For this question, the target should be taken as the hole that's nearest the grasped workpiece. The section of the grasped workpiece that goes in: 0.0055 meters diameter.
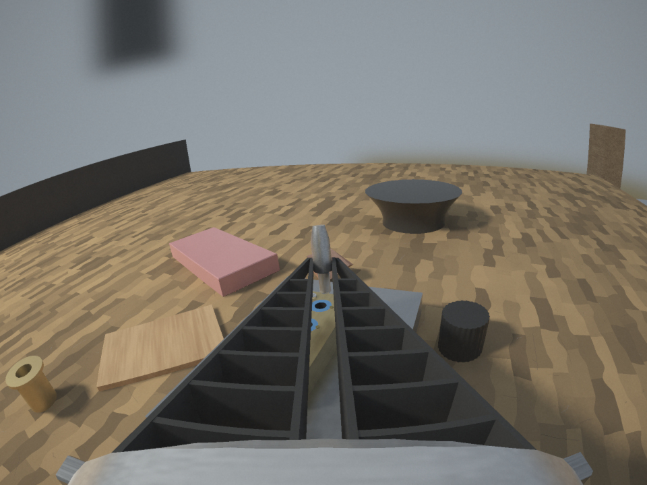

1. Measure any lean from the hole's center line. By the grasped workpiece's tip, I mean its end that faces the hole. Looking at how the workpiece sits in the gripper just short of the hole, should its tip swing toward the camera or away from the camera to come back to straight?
Its tip should swing 14° away from the camera.
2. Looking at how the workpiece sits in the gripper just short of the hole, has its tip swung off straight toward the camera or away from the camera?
Its tip has swung 14° toward the camera.
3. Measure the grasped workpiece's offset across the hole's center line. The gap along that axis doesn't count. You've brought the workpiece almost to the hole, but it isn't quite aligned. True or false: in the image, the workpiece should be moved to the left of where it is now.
True
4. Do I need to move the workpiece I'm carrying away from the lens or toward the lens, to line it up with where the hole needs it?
I need to move it away from the lens.
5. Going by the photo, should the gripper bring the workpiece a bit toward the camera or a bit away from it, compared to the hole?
A bit away from the camera, 2.6 mm.
